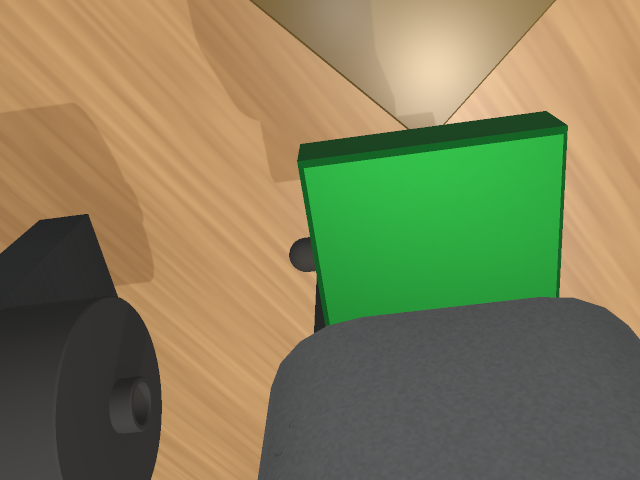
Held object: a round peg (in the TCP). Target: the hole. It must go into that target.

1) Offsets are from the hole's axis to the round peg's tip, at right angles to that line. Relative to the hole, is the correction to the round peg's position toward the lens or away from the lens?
Toward the lens
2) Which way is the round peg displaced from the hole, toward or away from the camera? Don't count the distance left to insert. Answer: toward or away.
away
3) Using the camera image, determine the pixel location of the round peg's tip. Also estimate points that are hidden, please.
(289, 256)
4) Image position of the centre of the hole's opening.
(142, 403)
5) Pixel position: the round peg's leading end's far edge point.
(290, 257)
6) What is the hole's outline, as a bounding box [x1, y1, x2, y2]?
[134, 383, 150, 423]
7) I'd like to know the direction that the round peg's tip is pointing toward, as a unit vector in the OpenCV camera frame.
[-0.99, 0.12, 0.07]
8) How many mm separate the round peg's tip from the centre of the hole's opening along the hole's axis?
38.8 mm
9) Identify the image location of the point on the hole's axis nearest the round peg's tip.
(300, 387)
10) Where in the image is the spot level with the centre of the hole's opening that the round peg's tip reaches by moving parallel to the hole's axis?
(141, 274)
